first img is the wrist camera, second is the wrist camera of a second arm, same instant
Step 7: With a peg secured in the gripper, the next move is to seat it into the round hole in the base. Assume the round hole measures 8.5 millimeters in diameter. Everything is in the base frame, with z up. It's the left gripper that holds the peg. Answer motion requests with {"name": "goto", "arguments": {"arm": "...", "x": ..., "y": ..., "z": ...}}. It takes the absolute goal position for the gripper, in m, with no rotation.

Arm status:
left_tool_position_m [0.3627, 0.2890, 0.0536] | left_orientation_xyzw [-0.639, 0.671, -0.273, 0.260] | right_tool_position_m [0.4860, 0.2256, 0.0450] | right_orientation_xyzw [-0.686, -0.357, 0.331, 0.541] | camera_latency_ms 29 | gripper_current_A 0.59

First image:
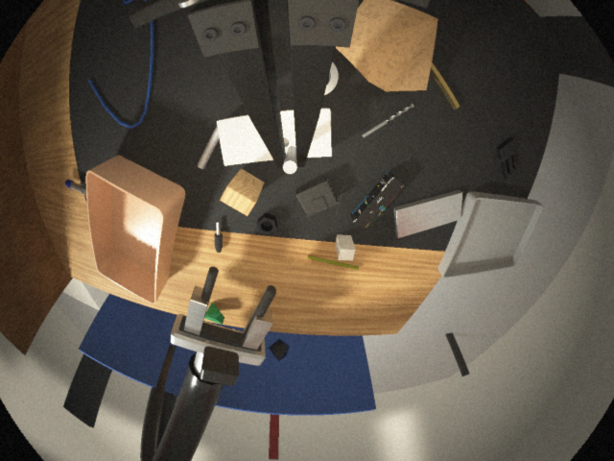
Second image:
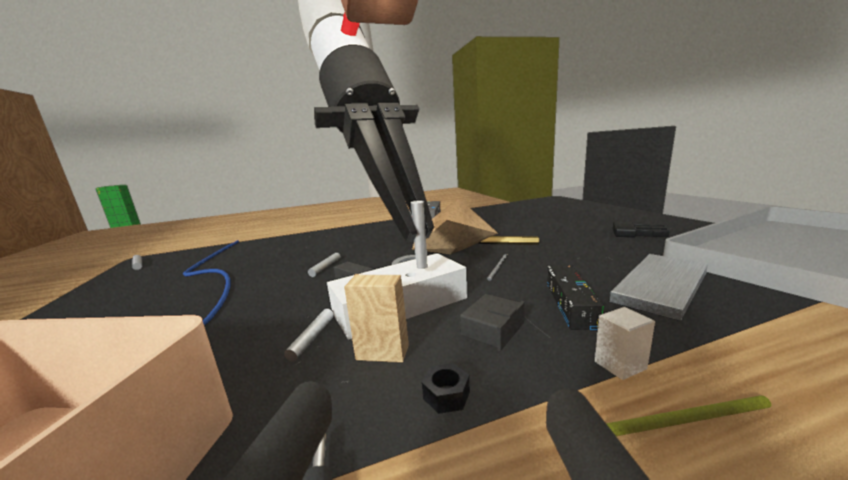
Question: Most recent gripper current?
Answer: 0.59 A
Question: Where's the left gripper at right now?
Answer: [0.3627, 0.2890, 0.0536]
